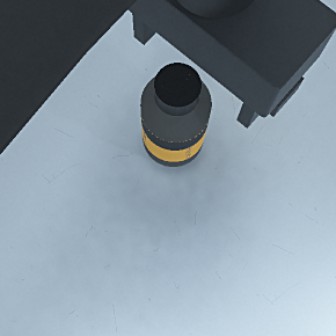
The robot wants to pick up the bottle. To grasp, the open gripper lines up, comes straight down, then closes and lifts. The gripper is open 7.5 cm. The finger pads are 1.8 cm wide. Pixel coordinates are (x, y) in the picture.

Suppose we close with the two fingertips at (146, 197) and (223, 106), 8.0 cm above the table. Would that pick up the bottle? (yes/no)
no
